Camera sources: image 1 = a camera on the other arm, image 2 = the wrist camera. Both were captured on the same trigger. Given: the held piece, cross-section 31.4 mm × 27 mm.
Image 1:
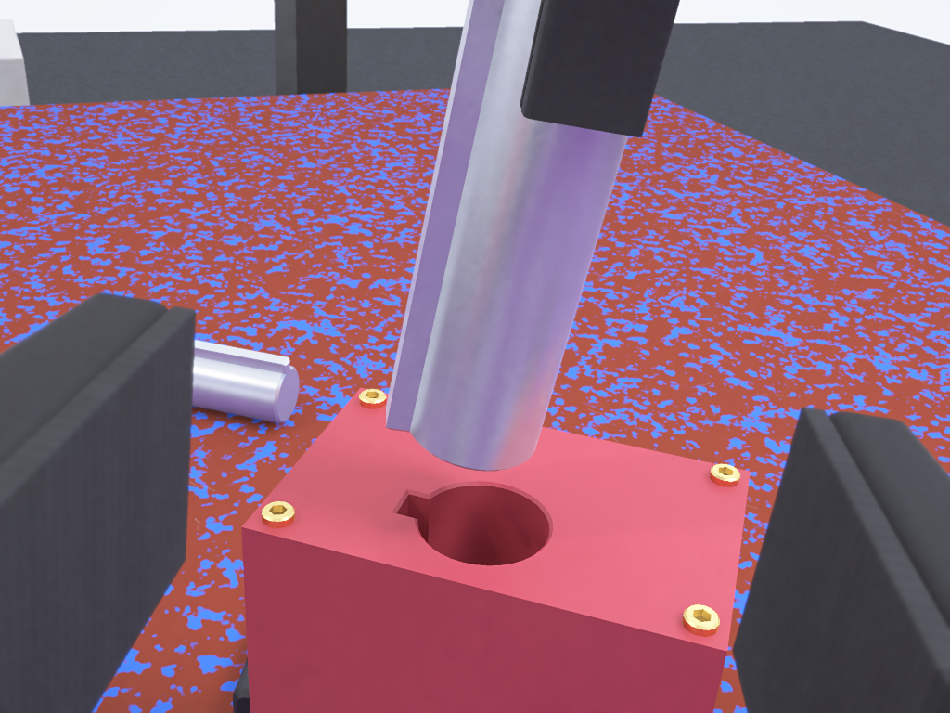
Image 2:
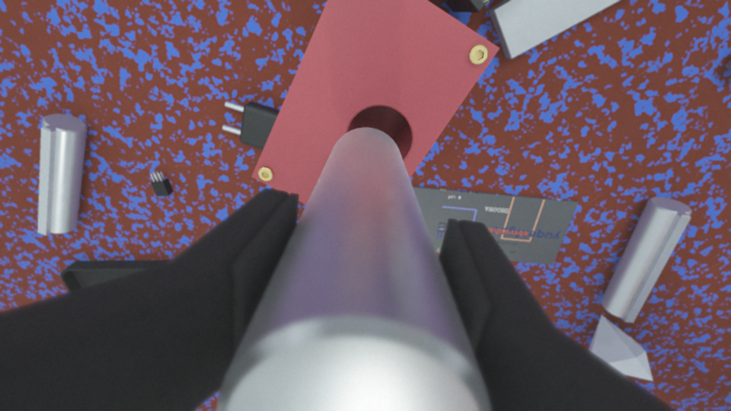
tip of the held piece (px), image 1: (471, 434)
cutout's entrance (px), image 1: (483, 520)
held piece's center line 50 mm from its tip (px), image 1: (528, 209)
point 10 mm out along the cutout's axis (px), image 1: (487, 481)
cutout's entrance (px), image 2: (379, 139)
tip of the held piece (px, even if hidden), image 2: (365, 162)
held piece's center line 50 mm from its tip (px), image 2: (363, 211)
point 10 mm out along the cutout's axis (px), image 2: (378, 147)
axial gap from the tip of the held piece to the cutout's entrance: 19.0 mm
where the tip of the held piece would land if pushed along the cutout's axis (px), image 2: (369, 146)
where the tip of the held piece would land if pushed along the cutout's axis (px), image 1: (465, 509)

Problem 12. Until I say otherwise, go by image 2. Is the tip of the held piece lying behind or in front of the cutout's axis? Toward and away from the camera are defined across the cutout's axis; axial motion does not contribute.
behind

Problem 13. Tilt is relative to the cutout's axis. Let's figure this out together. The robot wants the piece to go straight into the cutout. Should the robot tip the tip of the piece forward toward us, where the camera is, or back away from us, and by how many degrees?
Forward toward us, 8 degrees.

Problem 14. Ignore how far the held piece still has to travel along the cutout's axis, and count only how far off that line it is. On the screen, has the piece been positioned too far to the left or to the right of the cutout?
It has been positioned too far to the left.

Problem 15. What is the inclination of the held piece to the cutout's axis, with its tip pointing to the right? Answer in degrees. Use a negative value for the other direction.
-3

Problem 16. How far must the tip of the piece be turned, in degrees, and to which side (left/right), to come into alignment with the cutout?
3 degrees, right

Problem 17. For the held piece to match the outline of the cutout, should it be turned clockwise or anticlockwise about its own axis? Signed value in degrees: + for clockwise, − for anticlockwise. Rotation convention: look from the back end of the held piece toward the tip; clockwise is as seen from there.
22

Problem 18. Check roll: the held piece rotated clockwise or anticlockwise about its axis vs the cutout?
anticlockwise

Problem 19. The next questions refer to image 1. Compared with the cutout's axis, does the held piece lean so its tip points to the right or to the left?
left

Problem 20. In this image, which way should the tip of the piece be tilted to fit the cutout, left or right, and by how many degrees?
Right, 8 degrees
